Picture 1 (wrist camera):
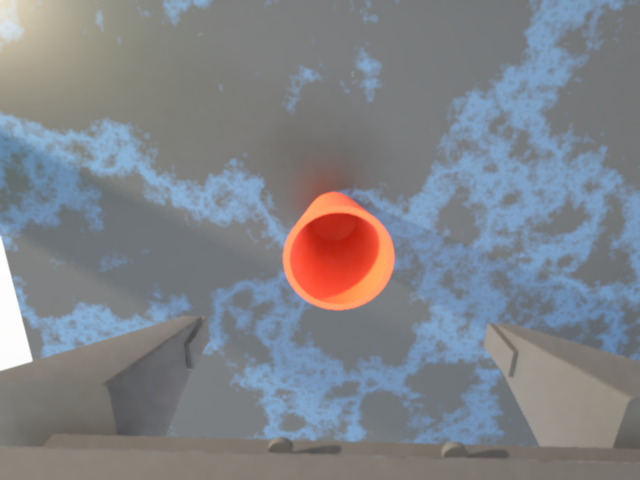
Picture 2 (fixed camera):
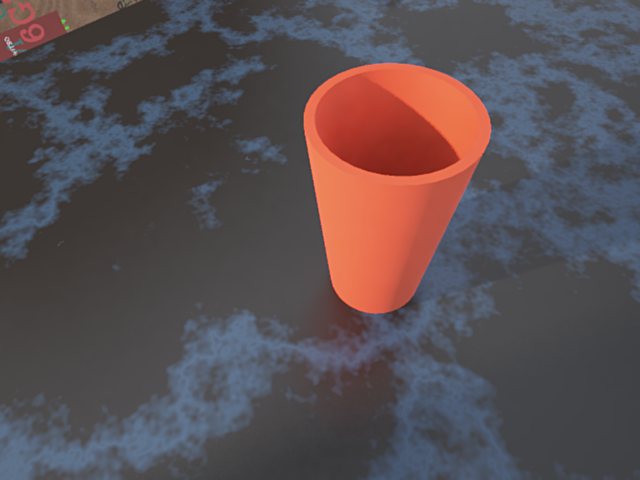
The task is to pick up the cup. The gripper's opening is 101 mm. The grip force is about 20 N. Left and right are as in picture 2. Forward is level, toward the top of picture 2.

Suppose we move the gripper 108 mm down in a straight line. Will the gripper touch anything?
No
